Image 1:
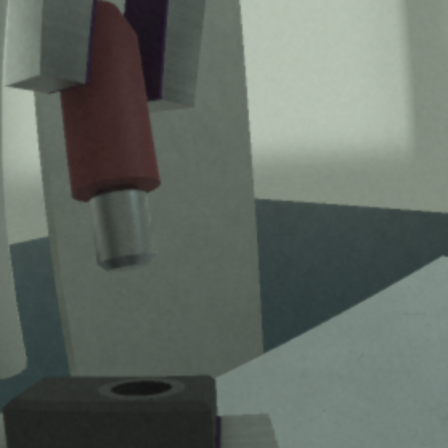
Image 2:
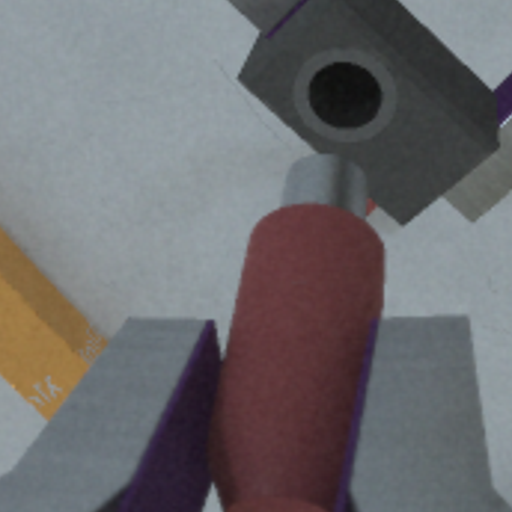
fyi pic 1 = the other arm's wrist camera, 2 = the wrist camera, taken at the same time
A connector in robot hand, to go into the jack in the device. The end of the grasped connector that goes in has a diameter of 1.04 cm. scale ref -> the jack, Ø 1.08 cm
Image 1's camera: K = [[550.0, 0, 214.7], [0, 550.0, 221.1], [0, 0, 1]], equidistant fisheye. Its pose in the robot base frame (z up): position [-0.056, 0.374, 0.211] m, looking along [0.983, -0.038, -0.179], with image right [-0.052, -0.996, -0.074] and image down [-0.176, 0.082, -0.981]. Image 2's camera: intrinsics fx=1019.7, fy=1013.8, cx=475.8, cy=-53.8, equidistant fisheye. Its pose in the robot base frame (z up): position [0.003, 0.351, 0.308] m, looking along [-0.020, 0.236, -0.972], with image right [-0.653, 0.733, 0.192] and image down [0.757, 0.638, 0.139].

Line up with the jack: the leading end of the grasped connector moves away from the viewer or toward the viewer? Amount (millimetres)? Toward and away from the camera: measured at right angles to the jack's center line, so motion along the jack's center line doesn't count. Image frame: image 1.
toward, 1.5 mm

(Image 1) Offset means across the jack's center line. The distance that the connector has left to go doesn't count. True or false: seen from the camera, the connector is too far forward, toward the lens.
False

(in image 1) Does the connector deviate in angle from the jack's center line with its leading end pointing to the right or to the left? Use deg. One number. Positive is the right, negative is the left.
7

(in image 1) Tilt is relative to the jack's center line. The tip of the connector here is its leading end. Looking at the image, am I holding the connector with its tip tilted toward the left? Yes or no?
No

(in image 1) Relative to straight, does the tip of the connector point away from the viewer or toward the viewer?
toward

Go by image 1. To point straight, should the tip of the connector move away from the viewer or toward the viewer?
away

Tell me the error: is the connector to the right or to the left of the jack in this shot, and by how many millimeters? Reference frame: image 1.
To the left, 1.0 millimeters

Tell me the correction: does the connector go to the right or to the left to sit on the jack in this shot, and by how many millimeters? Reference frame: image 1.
To the right, 1.0 millimeters
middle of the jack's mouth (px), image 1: (141, 388)
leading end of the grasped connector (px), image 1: (128, 268)
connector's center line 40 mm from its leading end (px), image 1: (98, 60)
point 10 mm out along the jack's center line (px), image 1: (137, 331)
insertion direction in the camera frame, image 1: [0.05, 1.00, -0.05]
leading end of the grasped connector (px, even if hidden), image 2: (327, 177)
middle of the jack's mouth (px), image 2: (344, 96)
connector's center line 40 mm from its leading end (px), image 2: (292, 435)
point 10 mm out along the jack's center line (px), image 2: (336, 127)
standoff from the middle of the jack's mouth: 20.8 mm
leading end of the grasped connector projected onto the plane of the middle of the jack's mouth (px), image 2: (345, 107)
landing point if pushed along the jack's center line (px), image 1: (135, 386)
